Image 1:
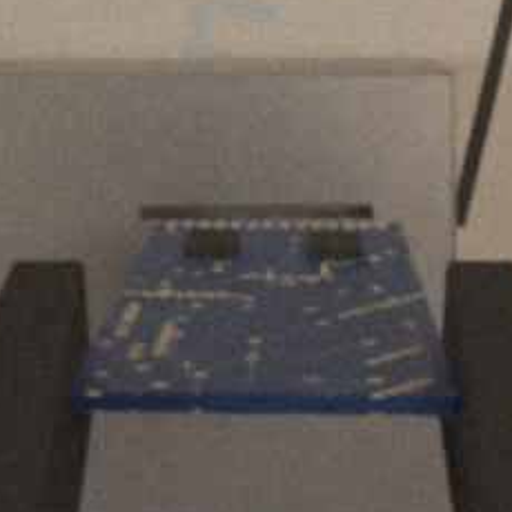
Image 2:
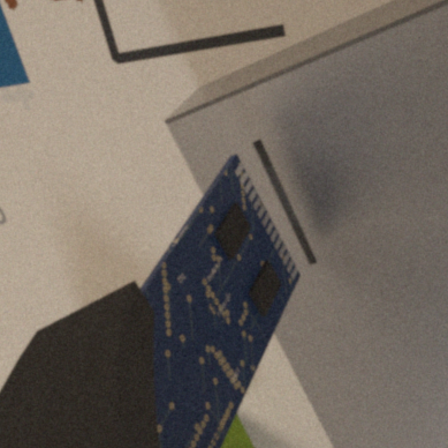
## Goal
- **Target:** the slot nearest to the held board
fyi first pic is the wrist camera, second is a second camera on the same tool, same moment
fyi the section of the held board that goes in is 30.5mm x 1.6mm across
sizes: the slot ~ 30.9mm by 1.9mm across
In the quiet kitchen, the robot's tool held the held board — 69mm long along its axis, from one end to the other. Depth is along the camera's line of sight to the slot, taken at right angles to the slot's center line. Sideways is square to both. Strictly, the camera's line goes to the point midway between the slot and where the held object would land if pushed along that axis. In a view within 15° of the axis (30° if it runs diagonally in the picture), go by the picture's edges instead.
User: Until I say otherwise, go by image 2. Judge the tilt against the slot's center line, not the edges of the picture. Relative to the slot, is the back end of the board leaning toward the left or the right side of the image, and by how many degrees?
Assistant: Toward the right side, 3 degrees

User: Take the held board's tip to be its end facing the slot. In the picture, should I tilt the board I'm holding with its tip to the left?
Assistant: No

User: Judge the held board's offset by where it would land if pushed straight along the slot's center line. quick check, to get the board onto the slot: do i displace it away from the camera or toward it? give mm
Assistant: away from the camera, 1 mm

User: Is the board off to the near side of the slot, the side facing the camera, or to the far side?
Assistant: near

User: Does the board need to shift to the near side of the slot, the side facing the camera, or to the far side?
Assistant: far

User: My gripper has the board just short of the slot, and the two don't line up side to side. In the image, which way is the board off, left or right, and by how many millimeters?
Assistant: Left, 2 mm

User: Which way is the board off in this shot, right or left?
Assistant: It's off to the left.

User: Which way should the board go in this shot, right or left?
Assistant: It should go right.

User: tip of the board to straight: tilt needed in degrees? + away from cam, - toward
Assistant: +2°
